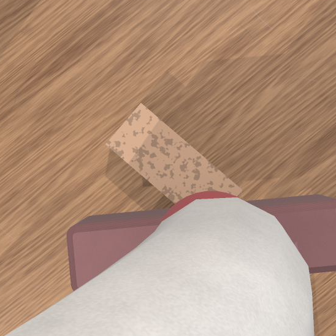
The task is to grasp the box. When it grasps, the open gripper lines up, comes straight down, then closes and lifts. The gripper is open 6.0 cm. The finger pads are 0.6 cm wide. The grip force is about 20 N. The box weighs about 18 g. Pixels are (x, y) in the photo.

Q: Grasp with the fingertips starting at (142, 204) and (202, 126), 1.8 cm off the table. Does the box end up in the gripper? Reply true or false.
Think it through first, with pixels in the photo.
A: Way in: clear.
The fingers overlap it by 0.9 cm from their tips.
Width at the pads: 3.2 cm
Once gripped, the pads press on it head-on.
Weight: about 18 g
Center of mass: (174, 166), 0.2 cm horizontally from the middle of where it's gripped
The pads can hold that.
Answer: true
